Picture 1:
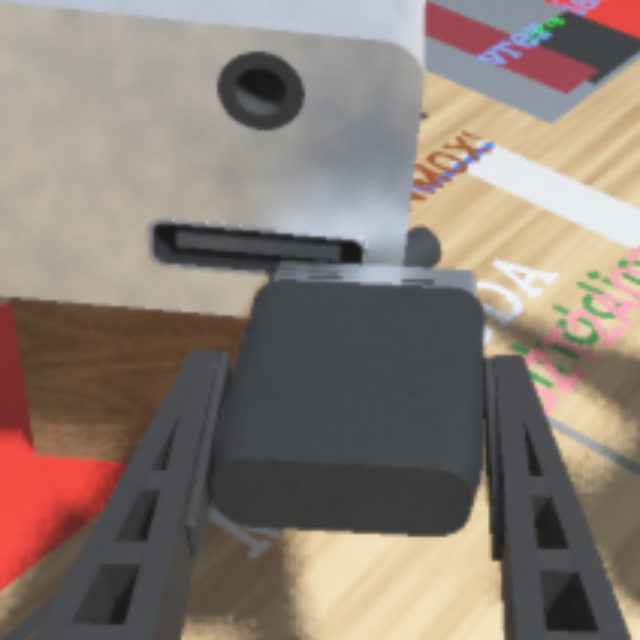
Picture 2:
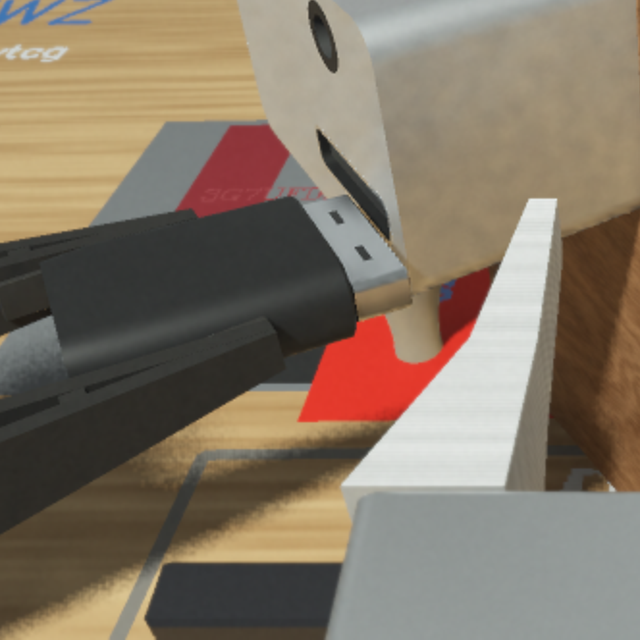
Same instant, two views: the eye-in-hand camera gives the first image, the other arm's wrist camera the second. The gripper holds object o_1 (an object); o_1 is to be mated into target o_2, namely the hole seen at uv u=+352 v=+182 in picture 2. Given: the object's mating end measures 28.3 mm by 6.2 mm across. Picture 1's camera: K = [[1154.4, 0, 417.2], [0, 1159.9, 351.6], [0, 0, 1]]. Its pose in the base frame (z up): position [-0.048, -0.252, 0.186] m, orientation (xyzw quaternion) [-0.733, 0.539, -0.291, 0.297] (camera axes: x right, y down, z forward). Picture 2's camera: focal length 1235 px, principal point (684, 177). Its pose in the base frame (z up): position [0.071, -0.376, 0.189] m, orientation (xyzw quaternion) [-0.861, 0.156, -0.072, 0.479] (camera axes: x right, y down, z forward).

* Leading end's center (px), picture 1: (374, 283)
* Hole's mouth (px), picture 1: (258, 251)
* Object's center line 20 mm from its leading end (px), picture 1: (360, 373)
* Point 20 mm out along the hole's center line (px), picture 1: (240, 346)
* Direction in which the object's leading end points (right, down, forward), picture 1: [0.06, -0.61, 0.79]
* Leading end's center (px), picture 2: (378, 247)
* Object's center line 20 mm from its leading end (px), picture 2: (235, 285)
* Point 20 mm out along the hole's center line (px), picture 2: (221, 225)
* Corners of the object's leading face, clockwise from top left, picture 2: (345, 190), (408, 270), (414, 309), (351, 227)
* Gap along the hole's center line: 2.7 mm
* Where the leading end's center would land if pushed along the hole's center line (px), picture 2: (395, 240)
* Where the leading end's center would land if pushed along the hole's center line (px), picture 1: (374, 271)
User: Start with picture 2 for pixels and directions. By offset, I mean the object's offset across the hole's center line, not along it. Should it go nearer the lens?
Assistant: No
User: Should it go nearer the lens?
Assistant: No
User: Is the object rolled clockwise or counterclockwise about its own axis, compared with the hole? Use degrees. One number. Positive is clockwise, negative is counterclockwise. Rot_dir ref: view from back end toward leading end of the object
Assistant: -5
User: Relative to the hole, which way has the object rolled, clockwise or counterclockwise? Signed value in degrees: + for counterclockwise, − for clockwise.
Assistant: 5
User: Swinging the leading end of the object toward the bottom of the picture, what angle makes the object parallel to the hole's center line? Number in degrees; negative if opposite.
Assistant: -5
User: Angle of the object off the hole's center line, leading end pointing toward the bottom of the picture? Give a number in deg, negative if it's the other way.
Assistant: 5
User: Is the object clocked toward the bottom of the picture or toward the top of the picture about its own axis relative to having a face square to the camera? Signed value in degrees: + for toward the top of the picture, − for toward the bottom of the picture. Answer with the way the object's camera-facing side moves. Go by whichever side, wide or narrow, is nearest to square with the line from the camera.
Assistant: -29
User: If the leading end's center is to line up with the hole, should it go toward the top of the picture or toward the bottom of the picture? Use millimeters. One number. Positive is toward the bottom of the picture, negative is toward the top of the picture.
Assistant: -10.3
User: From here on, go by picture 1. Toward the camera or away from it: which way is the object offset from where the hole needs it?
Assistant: Away
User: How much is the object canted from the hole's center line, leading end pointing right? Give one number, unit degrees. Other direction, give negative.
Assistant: 3
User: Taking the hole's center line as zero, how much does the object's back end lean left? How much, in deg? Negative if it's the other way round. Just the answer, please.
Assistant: 3
